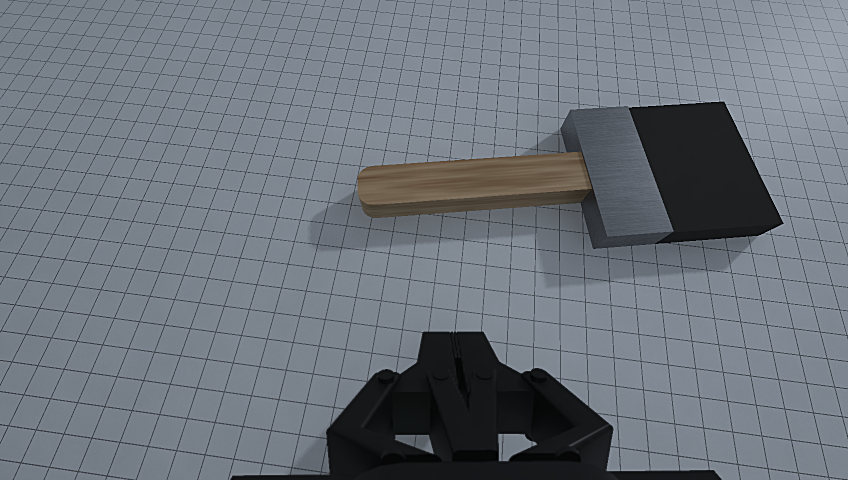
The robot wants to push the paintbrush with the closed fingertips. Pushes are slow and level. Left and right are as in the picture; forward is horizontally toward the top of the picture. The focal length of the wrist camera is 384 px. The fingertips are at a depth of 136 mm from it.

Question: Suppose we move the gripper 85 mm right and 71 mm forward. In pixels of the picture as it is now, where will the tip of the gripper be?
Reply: (646, 177)

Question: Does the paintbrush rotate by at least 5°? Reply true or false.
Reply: true
